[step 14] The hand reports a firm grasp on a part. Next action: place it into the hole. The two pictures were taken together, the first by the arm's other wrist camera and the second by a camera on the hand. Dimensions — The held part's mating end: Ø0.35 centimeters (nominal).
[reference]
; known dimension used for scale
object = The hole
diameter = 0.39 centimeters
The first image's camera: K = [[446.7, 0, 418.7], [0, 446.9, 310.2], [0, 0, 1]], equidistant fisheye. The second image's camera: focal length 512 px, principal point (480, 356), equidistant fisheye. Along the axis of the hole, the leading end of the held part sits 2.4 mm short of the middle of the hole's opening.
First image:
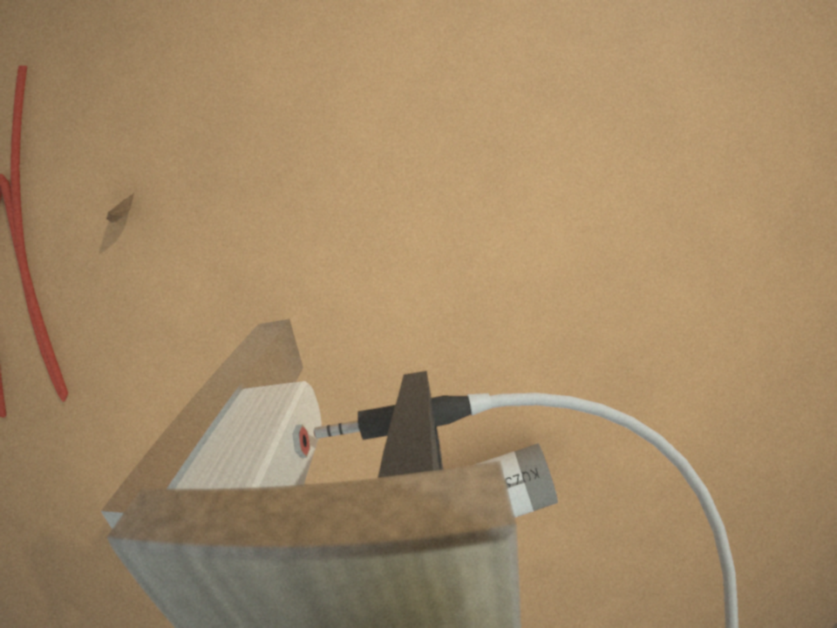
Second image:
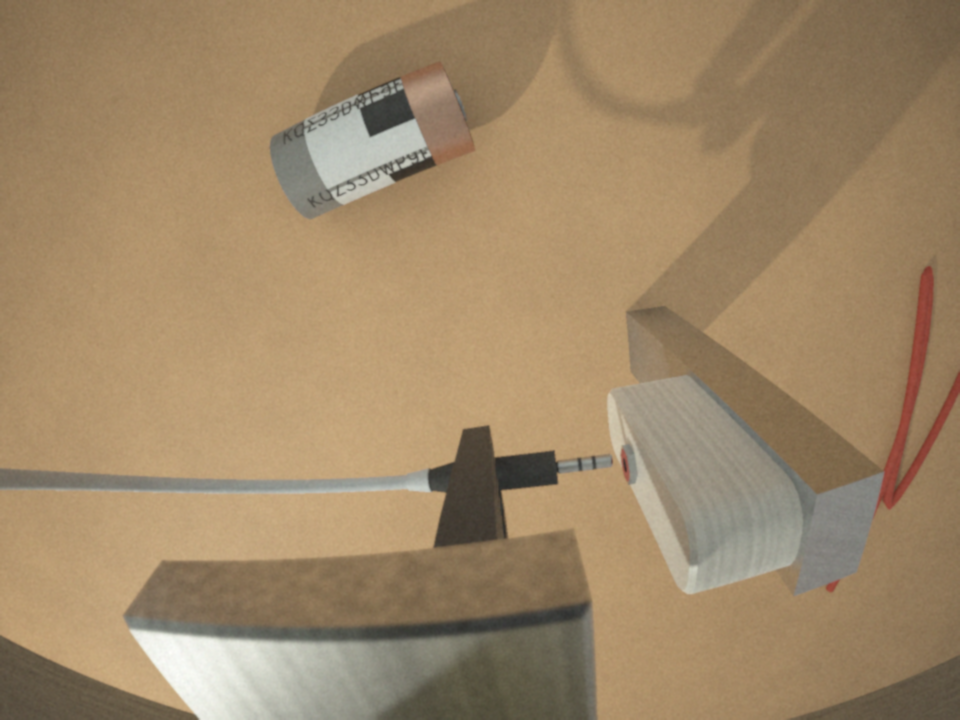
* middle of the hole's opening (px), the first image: (304, 440)
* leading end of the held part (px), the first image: (314, 433)
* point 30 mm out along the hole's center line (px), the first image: (406, 428)
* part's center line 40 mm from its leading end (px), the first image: (448, 409)
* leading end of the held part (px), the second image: (612, 460)
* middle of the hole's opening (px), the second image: (625, 465)
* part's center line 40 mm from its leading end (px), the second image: (454, 478)
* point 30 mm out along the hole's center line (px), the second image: (503, 486)
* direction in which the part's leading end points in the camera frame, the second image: [0.98, -0.13, -0.13]
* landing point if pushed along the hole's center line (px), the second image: (621, 458)
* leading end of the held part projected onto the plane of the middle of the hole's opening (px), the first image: (307, 433)

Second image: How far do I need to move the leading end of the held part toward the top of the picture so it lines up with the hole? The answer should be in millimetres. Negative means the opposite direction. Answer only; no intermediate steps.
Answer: -1.8

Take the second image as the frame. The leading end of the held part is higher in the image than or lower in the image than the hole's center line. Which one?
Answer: higher

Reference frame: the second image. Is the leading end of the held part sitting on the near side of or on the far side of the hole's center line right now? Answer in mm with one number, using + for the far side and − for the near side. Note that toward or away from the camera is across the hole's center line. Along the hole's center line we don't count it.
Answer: 3.0

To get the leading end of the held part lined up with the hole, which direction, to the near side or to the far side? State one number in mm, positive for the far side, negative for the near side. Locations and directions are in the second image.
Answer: -3.0

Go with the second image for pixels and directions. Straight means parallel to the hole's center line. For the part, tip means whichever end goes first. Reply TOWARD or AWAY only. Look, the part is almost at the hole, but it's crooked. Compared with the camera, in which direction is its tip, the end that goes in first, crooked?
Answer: TOWARD

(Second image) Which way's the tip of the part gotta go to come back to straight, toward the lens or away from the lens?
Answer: Away

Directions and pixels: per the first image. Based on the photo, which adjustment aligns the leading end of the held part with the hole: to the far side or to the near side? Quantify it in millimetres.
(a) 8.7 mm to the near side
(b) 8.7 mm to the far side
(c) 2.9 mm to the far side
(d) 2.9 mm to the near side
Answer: d

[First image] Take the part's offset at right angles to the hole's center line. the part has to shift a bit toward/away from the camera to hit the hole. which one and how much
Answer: toward, 2.9 mm
